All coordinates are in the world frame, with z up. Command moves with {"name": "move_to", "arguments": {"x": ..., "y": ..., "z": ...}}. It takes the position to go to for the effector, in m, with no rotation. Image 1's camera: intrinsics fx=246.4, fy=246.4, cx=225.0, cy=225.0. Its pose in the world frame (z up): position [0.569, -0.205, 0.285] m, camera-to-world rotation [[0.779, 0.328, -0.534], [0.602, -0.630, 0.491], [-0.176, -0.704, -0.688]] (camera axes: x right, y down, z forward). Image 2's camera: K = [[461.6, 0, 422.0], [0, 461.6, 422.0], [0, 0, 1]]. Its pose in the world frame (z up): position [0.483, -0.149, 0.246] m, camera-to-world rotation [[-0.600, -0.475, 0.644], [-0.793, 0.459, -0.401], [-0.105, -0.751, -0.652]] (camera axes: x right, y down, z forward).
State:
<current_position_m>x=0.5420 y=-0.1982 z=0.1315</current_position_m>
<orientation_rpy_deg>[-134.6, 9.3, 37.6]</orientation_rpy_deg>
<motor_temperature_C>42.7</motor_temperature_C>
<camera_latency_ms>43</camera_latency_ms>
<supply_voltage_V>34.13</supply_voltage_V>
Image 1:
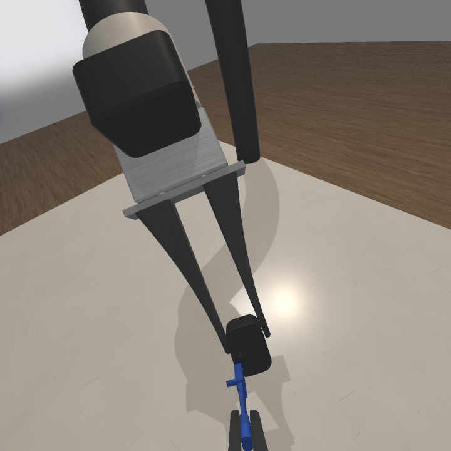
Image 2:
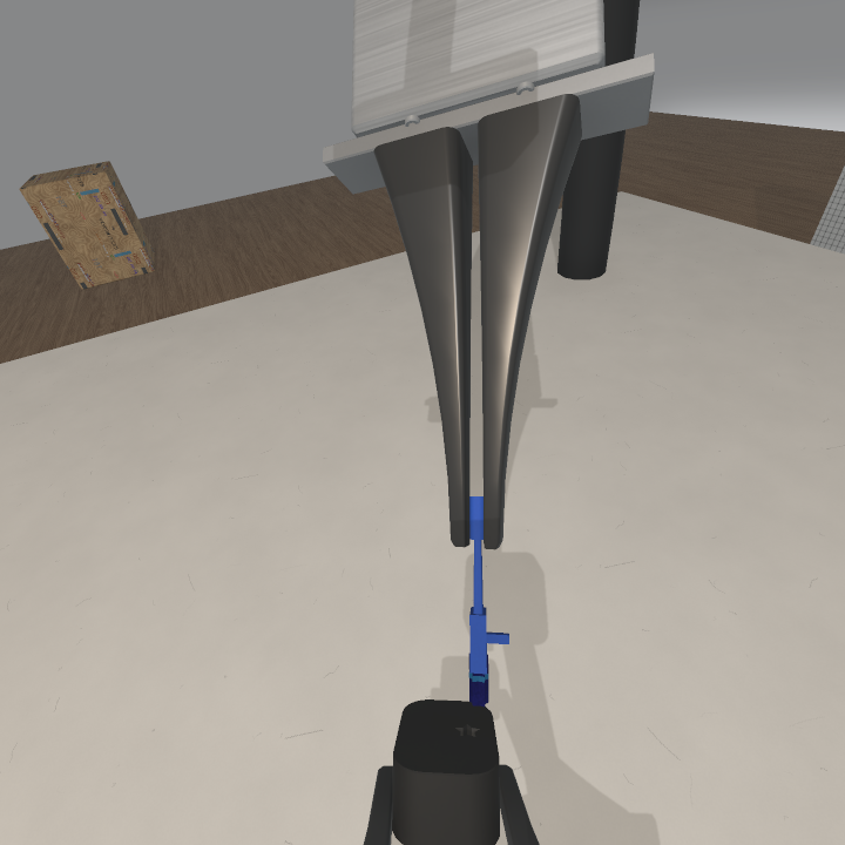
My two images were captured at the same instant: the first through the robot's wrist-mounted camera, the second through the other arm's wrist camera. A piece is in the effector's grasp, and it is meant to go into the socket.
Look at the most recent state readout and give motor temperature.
42.7 C

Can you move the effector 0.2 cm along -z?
{"name": "move_to", "arguments": {"x": 0.5420, "y": -0.1982, "z": 0.1295}}

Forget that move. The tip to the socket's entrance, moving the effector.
{"name": "move_to", "arguments": {"x": 0.5399, "y": -0.1921, "z": 0.1281}}
